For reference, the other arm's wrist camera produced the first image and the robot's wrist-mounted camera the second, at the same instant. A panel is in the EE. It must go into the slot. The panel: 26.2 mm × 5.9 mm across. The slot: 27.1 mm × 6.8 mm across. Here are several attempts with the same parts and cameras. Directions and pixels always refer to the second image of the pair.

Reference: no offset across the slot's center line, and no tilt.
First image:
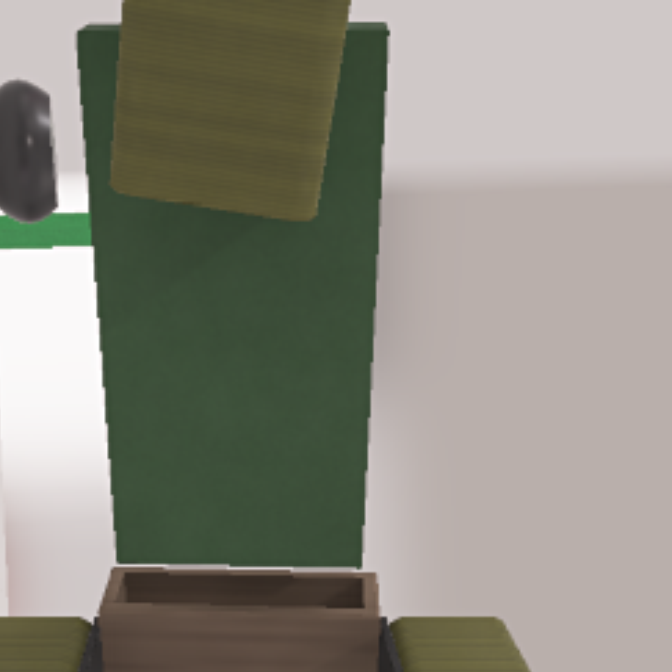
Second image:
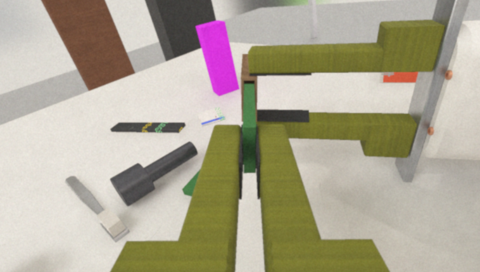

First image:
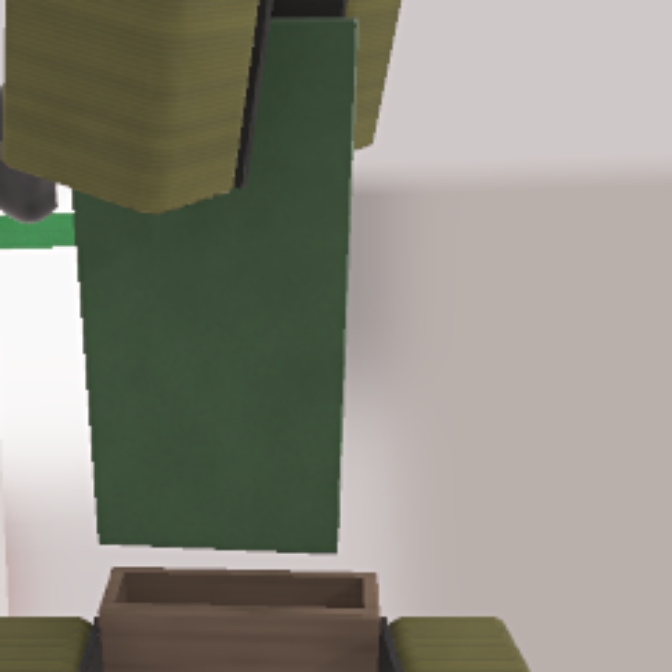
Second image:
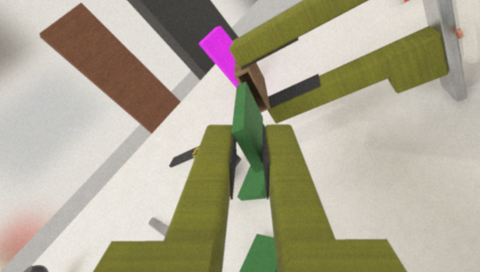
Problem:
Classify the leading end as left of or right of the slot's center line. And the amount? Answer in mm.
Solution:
left, 2.1 mm
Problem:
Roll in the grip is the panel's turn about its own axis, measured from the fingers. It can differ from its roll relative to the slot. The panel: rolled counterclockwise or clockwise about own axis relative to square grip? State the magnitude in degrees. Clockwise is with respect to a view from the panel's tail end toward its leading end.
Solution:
counterclockwise, 24 degrees
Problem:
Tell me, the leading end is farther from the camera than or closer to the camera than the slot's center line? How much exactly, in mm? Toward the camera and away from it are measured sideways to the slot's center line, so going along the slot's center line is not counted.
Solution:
farther, 3.6 mm
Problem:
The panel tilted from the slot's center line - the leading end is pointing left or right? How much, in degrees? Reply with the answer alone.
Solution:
right, 2 degrees
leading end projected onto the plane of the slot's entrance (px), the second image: (250, 98)
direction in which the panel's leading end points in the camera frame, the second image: [0.00, -0.57, 0.82]

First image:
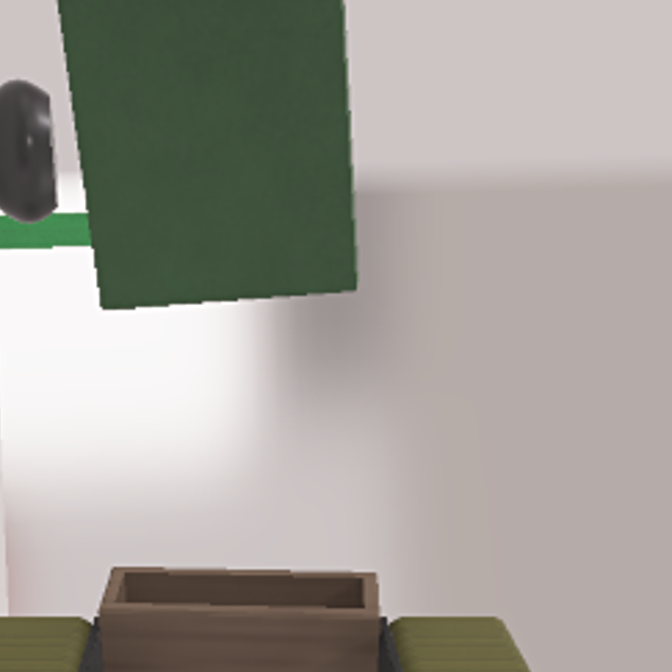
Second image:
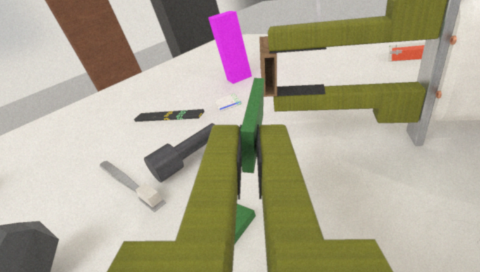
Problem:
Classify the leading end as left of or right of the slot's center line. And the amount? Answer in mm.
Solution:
left, 8.7 mm
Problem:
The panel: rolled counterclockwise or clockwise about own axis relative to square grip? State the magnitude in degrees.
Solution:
0 degrees
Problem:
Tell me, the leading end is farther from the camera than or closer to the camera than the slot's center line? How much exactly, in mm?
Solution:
farther, 0.5 mm
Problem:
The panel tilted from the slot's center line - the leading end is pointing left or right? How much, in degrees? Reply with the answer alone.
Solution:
right, 8 degrees
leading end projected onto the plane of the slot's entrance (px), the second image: (257, 79)
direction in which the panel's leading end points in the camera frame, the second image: [0.12, -0.62, 0.77]

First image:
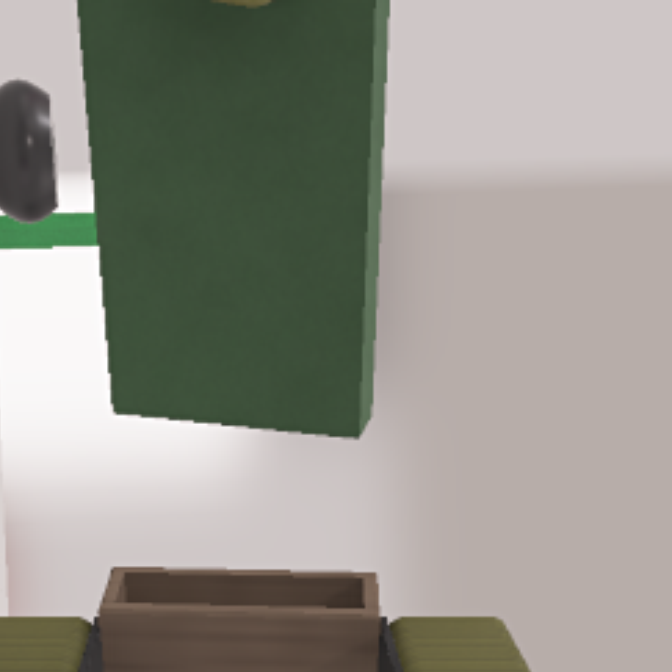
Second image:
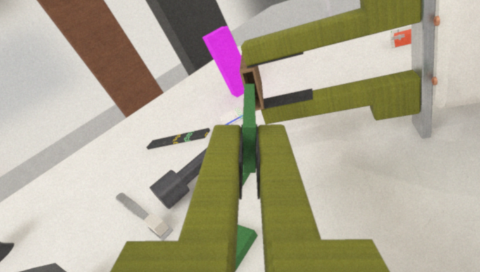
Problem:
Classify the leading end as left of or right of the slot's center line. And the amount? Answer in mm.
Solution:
left, 1.9 mm
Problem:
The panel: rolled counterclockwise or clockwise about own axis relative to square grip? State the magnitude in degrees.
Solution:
0 degrees
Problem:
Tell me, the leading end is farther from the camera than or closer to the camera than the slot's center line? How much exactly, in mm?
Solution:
farther, 0.4 mm
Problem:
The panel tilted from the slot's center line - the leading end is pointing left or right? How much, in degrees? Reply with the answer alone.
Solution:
left, 1 degree
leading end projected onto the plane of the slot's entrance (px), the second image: (249, 91)
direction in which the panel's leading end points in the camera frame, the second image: [-0.01, -0.53, 0.85]
